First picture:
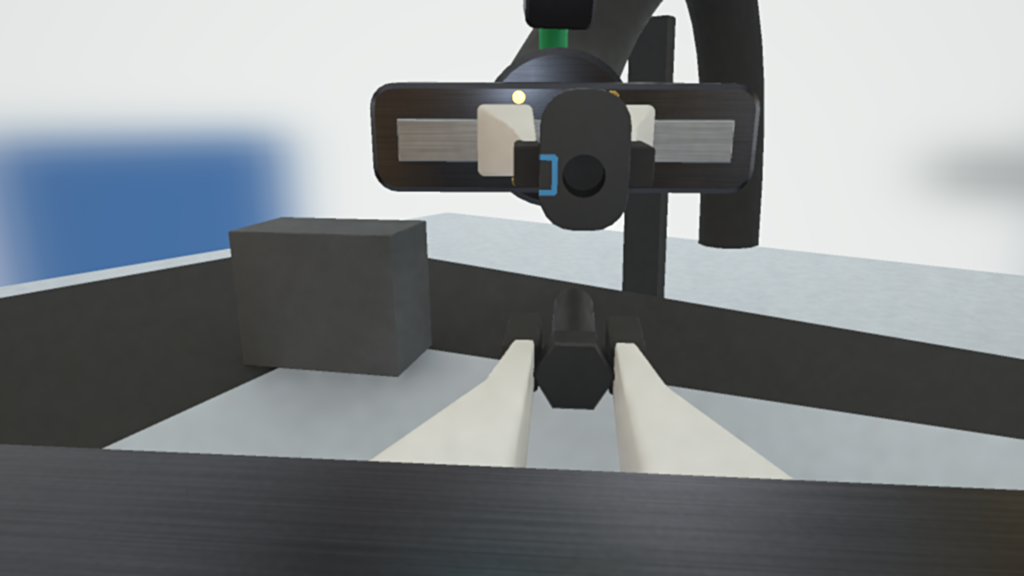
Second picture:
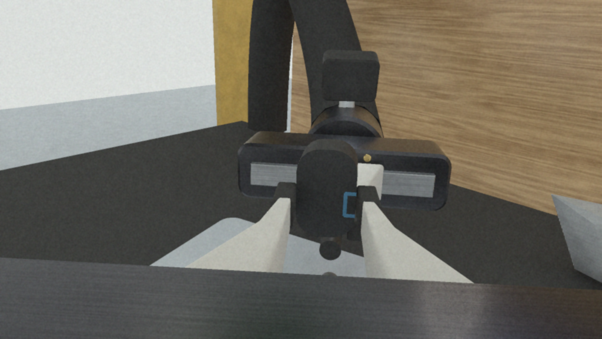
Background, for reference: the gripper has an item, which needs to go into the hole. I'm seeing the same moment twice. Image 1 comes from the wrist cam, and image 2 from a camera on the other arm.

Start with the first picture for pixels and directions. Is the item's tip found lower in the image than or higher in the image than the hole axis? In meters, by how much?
0.0315 m lower
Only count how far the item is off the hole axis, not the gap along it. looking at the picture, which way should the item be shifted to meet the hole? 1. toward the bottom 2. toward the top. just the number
2
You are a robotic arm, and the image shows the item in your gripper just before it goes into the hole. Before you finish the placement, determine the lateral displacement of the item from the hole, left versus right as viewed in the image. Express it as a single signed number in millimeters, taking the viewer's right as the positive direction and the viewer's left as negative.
-1.8 mm
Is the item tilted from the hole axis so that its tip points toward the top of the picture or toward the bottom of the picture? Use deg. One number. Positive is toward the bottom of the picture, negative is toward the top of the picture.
0.0
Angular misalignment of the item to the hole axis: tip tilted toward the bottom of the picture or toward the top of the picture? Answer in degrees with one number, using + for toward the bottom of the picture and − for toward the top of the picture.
0.0
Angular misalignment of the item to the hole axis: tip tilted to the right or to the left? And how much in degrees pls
0.0°
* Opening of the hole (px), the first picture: (583, 176)
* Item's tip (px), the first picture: (573, 306)
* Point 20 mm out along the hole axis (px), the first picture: (585, 189)
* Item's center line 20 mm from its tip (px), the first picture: (573, 335)
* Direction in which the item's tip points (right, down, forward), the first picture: [0.08, -0.29, 0.95]
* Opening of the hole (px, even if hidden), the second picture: (328, 188)
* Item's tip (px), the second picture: (330, 250)
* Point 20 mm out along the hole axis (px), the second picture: (331, 172)
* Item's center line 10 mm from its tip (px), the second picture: (331, 239)
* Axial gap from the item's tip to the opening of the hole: 0.0058 m
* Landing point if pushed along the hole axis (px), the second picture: (329, 257)
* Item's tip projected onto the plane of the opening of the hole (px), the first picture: (573, 299)
